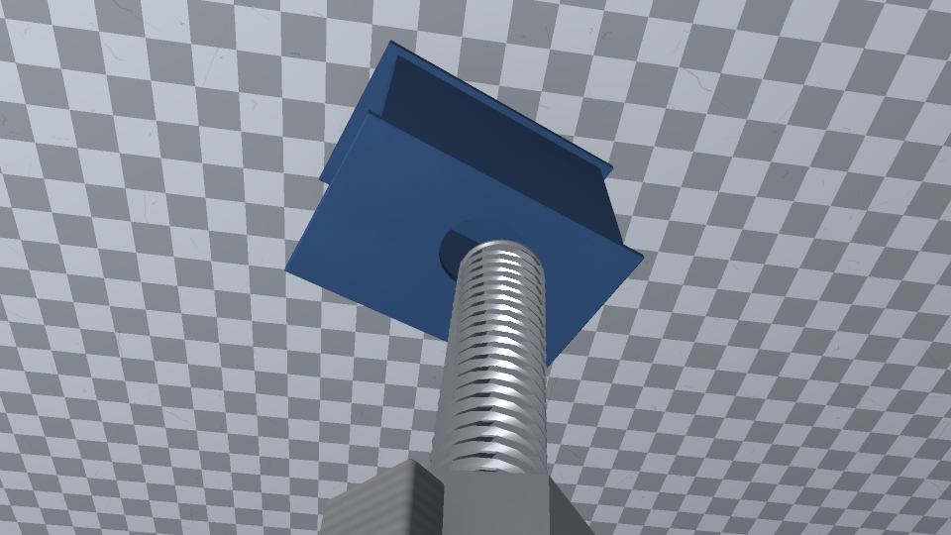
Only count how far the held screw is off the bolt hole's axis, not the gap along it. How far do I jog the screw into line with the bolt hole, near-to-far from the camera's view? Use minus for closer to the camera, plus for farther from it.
+3.1 mm
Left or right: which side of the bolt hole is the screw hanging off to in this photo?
right
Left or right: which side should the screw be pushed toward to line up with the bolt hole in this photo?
left
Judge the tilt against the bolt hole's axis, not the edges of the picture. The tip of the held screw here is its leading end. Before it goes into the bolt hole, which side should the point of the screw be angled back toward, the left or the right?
It should be angled back toward the left.
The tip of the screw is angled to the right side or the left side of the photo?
It is angled to the right side.
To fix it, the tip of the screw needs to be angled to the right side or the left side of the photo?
It needs to be angled to the left side.
